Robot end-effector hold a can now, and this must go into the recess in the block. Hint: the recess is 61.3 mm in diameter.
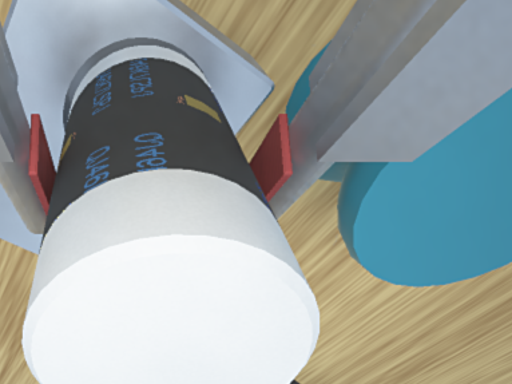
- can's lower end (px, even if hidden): x=142, y=126
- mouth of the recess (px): x=137, y=123
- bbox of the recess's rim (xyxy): [63, 38, 213, 189]
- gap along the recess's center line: 3.0 mm
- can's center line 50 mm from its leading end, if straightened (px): x=150, y=190
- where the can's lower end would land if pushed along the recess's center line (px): x=141, y=123
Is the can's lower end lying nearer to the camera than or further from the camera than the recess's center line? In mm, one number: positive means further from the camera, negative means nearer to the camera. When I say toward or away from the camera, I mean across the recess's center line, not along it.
+0.4
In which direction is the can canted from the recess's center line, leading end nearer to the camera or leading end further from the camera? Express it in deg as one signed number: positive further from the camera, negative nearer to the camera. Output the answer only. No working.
+0.6
